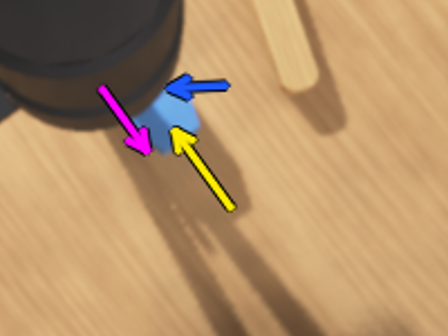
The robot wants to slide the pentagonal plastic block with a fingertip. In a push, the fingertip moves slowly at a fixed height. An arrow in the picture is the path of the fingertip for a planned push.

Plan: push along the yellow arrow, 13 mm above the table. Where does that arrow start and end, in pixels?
From [230, 207] to [175, 131]

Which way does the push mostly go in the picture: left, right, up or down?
up

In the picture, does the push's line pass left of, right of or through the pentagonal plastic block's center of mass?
Through it

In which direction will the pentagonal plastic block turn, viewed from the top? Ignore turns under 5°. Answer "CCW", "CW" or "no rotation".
no rotation
